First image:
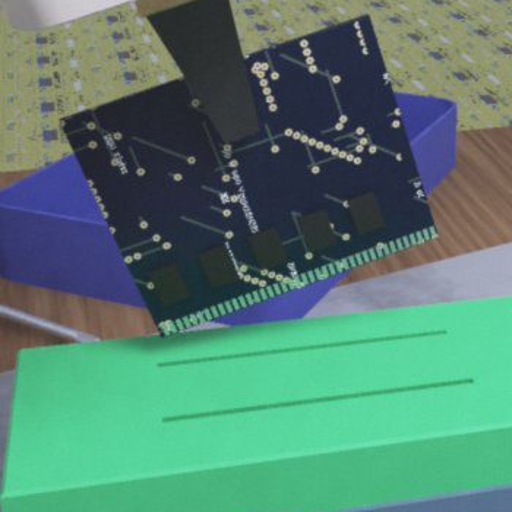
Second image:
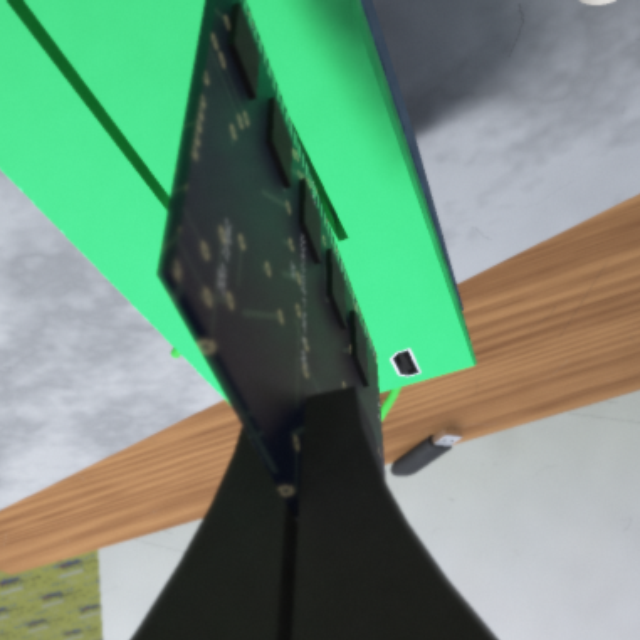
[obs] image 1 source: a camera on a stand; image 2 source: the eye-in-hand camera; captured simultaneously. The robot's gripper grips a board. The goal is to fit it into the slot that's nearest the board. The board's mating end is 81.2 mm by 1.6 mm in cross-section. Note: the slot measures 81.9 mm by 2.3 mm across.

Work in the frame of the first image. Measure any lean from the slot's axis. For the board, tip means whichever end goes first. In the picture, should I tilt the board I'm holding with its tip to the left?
Yes
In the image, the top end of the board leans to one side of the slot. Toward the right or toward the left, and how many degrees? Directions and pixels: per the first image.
Toward the left, 16.7°
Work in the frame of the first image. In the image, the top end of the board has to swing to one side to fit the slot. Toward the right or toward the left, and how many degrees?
Toward the right, 16.7°
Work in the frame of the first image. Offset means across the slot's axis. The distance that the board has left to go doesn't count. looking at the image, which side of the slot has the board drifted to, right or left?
left
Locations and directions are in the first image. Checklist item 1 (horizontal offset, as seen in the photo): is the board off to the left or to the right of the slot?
Left
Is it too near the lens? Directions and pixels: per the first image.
No
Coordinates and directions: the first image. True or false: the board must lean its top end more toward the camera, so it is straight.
False
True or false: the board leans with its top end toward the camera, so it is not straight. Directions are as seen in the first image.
True
